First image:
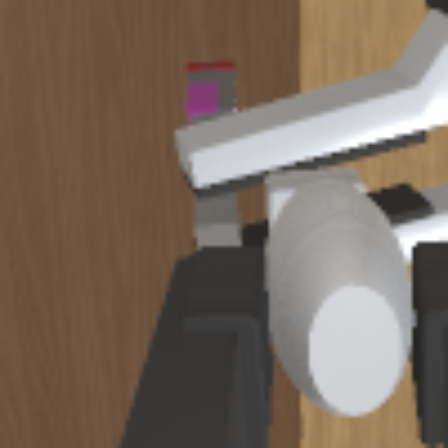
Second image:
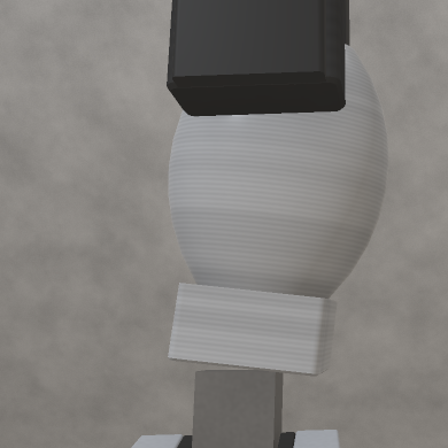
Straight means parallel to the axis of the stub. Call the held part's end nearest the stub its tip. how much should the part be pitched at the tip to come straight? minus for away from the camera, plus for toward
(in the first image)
+6°
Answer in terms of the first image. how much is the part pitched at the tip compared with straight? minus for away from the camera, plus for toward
-6°
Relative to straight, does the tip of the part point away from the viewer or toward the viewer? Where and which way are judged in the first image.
away
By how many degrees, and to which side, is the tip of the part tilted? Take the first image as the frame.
2° to the left
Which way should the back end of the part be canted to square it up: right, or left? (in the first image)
It should be canted left.
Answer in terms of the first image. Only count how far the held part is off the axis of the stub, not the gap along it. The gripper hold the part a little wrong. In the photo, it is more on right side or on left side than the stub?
Right side
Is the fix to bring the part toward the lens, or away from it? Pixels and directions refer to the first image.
Away from the lens, 3.8 mm.
